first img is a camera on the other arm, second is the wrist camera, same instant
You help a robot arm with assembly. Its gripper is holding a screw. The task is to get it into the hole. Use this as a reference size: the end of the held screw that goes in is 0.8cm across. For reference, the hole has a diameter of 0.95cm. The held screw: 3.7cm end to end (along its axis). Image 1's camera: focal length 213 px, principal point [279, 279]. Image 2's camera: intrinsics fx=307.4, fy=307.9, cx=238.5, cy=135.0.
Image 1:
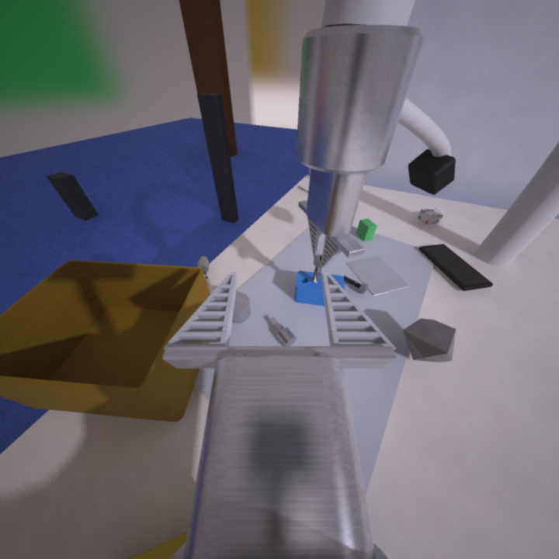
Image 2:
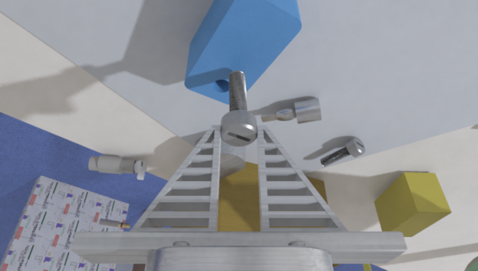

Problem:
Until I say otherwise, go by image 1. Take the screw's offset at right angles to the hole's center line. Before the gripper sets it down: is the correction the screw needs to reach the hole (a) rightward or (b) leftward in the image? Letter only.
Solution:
b
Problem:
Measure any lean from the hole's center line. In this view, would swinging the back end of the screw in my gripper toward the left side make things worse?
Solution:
No
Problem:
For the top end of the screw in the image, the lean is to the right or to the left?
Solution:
right
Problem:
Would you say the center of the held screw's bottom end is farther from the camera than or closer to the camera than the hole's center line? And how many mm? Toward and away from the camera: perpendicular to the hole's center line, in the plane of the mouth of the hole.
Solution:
0.8 mm closer
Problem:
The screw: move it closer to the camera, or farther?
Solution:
Farther
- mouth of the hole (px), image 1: [304, 280]
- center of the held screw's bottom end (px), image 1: [315, 280]
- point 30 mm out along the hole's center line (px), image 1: [306, 262]
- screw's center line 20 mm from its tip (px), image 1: [318, 268]
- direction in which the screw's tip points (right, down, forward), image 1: [-0.05, 0.70, 0.71]
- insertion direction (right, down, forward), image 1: [-0.01, 0.71, 0.71]
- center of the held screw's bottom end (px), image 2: [237, 76]
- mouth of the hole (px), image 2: [221, 86]
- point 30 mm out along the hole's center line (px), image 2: [219, 133]
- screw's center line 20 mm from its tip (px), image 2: [238, 106]
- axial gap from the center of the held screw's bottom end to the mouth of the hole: 4.1 mm
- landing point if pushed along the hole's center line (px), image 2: [237, 70]
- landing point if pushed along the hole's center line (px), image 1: [314, 282]
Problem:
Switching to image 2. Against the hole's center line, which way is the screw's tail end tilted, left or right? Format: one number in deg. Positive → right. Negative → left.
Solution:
1
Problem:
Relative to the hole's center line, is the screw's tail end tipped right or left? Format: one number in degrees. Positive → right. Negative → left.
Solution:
1
